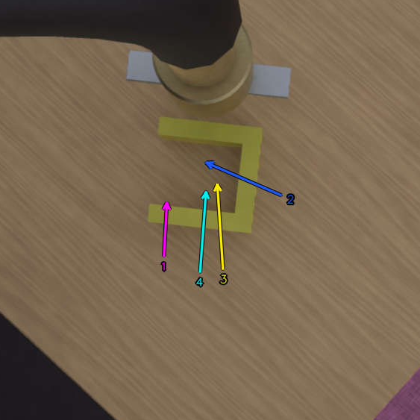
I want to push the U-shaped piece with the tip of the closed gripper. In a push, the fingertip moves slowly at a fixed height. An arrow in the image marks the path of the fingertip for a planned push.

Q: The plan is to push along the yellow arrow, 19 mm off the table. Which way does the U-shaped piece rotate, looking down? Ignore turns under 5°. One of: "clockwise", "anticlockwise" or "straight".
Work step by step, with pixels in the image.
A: The push goes from (222, 268) to (217, 184).
In the image, it goes mostly up.
The center of mass is at (217, 177).
The push's line passes through the center of mass.
Pushing up, through the center of mass, slides it with almost no turn.
Answer: straight
